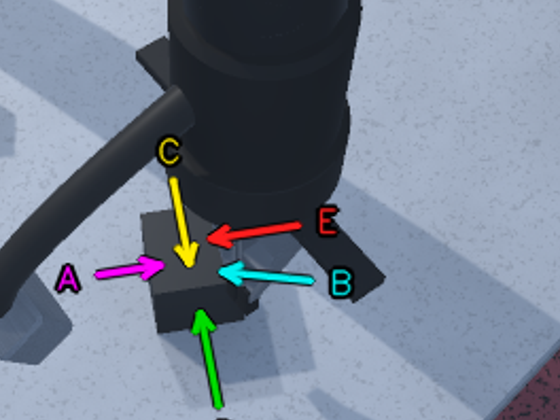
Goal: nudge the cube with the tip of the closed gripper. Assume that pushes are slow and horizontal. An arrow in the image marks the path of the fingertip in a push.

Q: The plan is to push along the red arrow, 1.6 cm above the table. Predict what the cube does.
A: It slides, and turns counterclockwise by about 20° (seen from above).
